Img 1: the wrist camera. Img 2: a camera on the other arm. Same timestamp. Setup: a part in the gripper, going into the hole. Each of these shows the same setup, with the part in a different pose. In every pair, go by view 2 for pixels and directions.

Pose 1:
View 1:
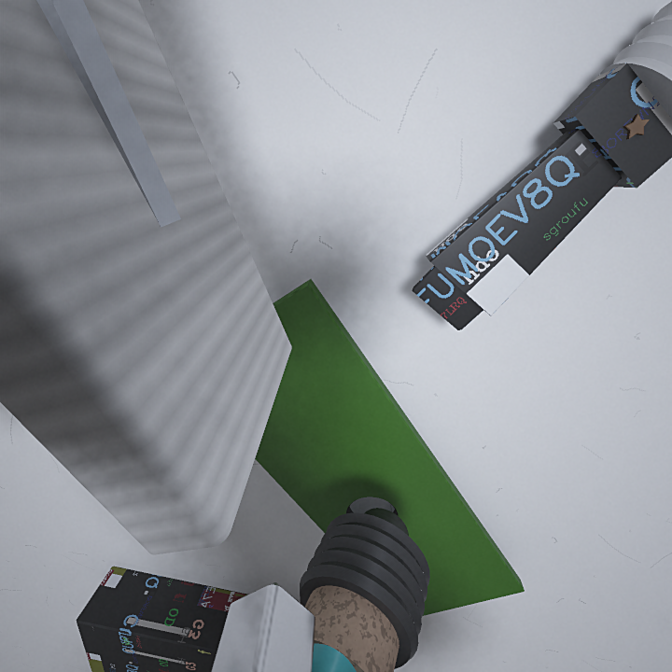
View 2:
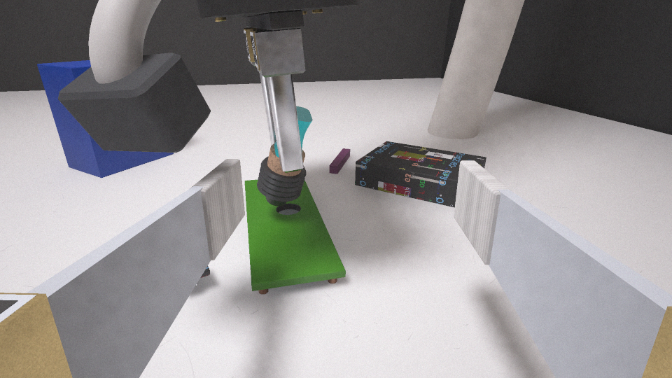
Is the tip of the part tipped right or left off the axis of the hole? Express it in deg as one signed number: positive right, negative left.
-14

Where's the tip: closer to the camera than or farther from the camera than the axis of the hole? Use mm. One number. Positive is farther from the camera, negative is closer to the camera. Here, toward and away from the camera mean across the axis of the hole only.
-7.0

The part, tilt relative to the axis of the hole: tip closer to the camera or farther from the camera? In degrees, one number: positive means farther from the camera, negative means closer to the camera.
12

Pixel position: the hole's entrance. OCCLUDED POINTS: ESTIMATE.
(288, 208)

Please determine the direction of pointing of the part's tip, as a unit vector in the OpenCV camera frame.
[-0.28, 0.79, 0.54]

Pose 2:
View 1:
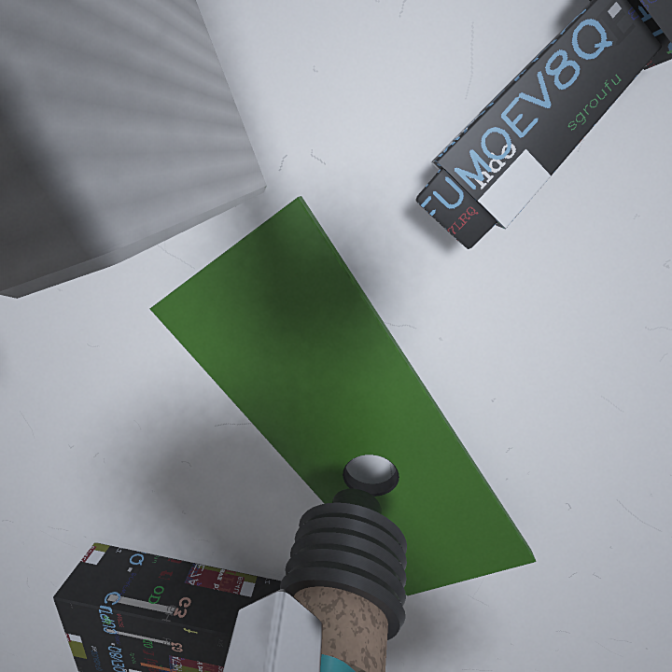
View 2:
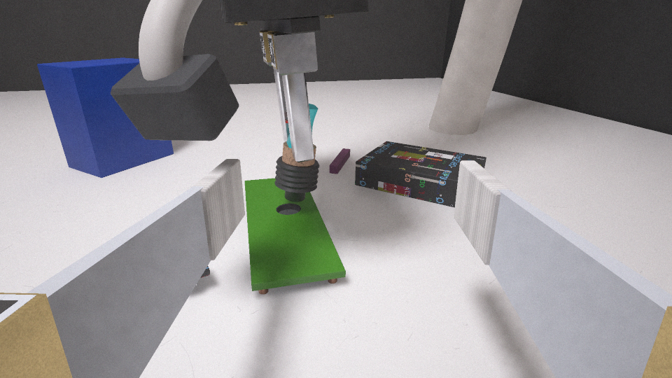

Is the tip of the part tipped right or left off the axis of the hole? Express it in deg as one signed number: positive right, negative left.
-7

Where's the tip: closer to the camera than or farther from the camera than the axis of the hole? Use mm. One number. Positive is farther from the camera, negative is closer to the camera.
0.7

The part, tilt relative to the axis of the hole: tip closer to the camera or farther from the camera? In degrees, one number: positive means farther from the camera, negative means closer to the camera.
-1

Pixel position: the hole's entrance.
(288, 208)

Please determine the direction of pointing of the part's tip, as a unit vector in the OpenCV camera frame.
[-0.13, 0.92, 0.37]

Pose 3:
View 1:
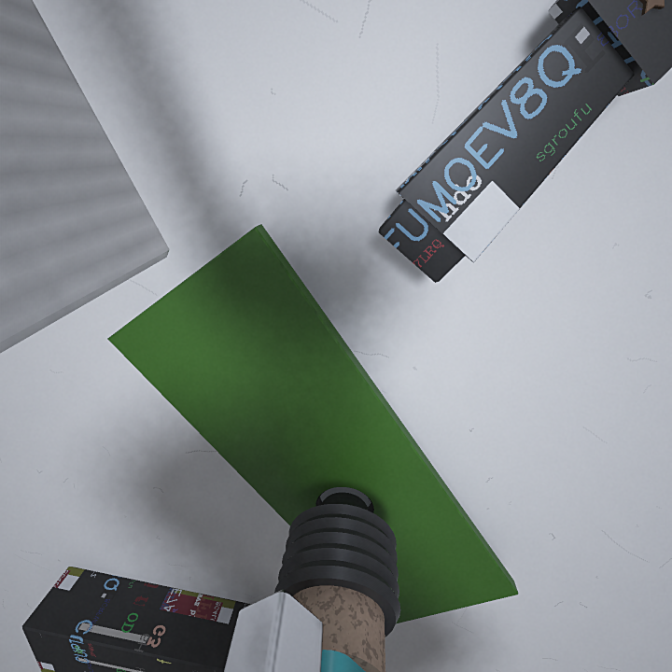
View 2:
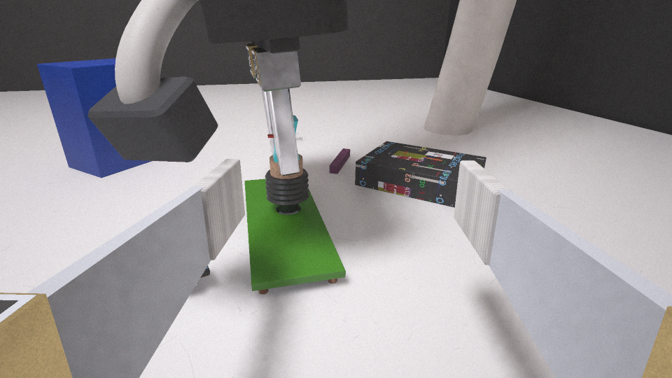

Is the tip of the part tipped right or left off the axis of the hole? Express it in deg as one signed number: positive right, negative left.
0

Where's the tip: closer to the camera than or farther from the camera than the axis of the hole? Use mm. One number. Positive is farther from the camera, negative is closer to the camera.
0.0

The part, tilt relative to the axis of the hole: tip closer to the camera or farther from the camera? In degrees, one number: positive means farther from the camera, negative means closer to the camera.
0

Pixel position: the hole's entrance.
(288, 208)

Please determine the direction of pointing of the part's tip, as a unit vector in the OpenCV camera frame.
[-0.01, 0.91, 0.41]
